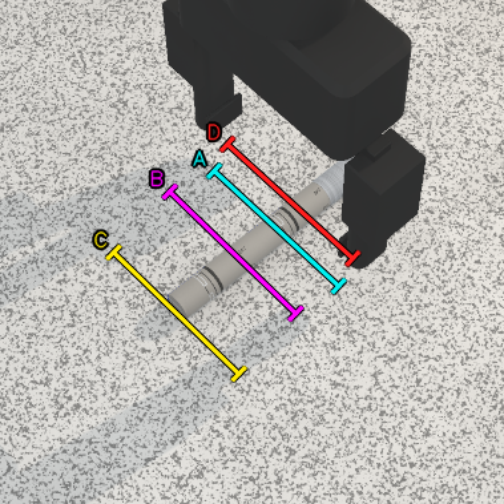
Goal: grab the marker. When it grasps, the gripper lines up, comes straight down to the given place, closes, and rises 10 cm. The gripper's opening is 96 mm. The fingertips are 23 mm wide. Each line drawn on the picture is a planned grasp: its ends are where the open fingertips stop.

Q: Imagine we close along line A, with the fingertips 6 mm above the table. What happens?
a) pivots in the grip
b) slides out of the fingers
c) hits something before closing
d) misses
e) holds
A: e
